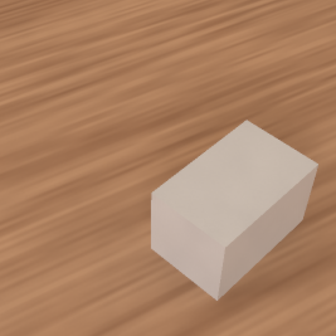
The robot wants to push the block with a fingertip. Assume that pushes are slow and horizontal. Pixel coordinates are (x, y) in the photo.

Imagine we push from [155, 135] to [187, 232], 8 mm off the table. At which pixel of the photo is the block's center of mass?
[232, 207]

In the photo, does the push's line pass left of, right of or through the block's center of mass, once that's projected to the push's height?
Left of it

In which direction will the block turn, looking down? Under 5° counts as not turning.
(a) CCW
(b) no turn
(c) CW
a
